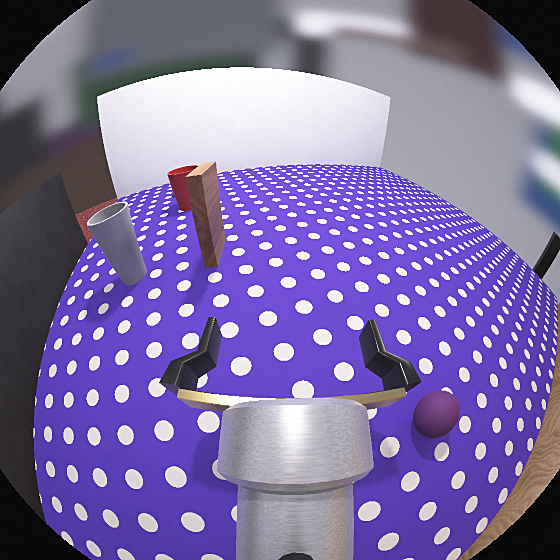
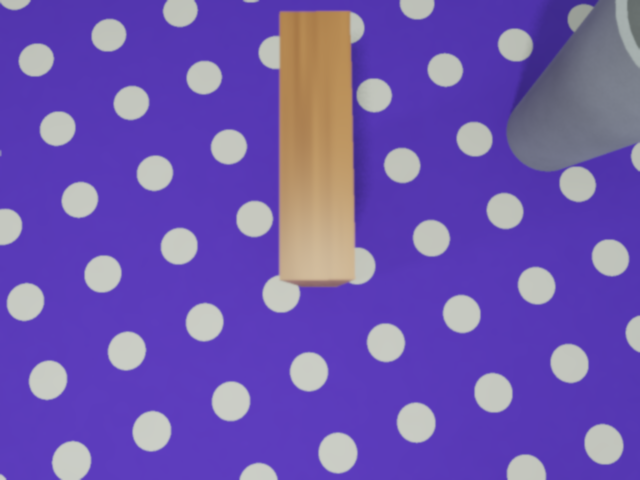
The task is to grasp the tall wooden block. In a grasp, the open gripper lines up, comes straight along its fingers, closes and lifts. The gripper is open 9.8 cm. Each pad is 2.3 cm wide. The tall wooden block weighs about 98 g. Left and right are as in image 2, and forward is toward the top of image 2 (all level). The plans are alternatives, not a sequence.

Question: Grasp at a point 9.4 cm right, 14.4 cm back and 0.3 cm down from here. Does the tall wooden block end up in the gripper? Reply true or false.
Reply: true

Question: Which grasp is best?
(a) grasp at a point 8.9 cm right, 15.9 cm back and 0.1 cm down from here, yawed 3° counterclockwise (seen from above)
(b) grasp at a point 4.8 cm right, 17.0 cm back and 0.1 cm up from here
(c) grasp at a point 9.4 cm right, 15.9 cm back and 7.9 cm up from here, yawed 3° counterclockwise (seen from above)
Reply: (a)

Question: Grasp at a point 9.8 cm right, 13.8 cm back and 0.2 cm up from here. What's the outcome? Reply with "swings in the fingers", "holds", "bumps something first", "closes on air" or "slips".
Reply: closes on air

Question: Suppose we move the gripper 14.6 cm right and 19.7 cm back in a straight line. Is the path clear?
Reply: No.

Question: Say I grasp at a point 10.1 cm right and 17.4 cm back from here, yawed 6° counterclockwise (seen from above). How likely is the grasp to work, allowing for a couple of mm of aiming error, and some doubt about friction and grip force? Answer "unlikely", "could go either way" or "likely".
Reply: likely

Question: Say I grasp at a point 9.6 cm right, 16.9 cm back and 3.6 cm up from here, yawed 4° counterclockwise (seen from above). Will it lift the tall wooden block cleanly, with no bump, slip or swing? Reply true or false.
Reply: true

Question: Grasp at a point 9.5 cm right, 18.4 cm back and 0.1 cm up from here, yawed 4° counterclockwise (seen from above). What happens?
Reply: It's held firmly, and lifts cleanly.

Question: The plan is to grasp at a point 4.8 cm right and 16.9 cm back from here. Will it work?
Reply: No.

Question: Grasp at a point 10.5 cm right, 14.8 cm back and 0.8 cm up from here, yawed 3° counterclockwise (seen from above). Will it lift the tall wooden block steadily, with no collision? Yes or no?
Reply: Yes

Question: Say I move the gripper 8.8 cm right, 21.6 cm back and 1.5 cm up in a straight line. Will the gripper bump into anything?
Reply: Yes.
